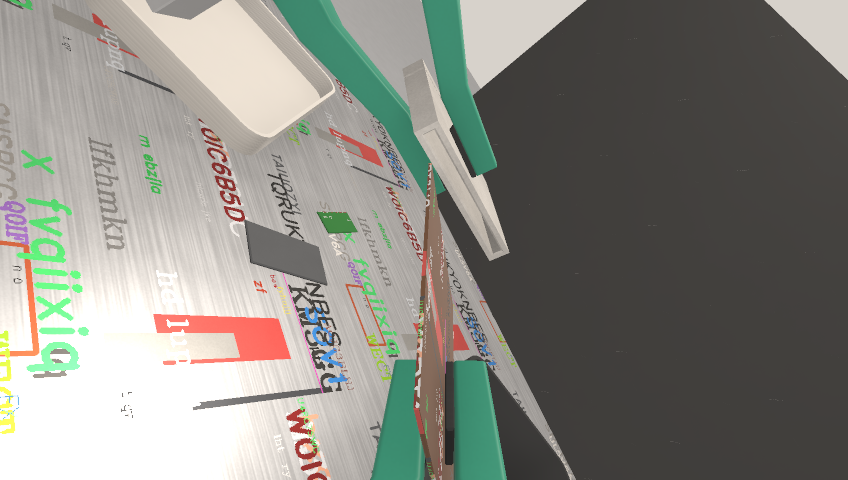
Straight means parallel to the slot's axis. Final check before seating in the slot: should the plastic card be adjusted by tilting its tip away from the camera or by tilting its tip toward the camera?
It should be adjusted by tilting its tip 10° toward the camera.
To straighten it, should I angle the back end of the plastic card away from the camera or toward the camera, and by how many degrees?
Away from the camera, 10 degrees
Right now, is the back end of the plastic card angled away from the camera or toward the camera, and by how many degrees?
Toward the camera, 10 degrees
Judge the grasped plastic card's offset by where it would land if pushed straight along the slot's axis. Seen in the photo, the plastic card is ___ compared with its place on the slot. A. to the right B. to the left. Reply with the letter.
B
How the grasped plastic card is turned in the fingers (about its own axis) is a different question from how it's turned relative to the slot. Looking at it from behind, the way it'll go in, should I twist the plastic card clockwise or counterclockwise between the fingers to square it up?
clockwise
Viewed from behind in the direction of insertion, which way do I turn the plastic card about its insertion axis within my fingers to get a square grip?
Clockwise
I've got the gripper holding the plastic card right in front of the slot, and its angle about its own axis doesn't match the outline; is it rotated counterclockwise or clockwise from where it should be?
It's rotated 18° clockwise from where it should be.
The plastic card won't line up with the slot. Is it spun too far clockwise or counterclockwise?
It's spun 18° too far clockwise.
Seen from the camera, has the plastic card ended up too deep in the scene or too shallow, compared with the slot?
Too deep
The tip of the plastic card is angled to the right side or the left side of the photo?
It is angled to the right side.
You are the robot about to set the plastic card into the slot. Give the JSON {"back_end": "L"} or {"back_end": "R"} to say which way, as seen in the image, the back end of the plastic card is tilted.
{"back_end": "L"}
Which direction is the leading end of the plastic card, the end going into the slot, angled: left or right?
right
